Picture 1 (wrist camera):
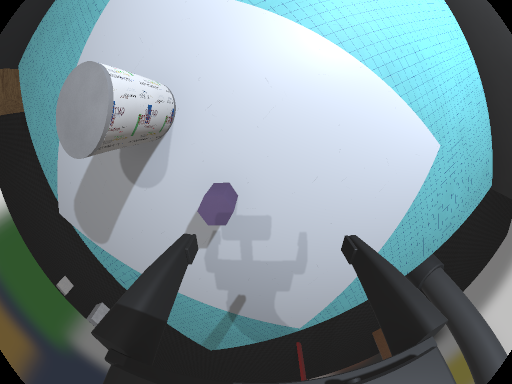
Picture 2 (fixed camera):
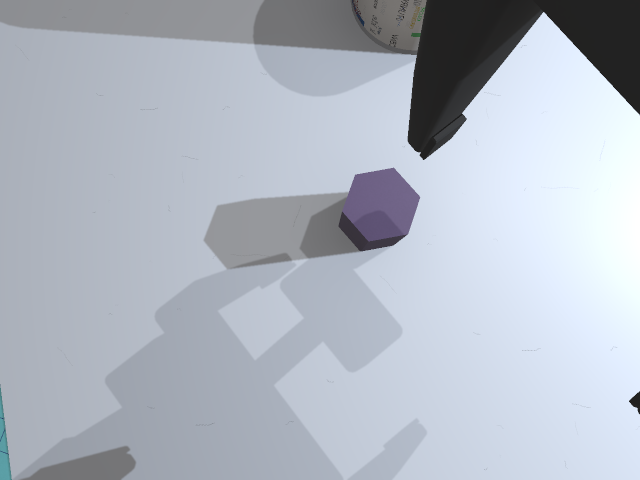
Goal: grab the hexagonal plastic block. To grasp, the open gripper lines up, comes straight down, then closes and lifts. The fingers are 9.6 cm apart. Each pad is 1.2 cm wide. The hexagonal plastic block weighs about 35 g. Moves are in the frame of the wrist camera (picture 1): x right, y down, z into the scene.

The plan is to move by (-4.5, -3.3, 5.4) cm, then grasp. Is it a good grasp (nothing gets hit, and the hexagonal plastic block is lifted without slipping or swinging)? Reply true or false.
false

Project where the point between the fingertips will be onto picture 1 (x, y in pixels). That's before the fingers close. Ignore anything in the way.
(217, 192)

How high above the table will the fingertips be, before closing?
4.7 cm
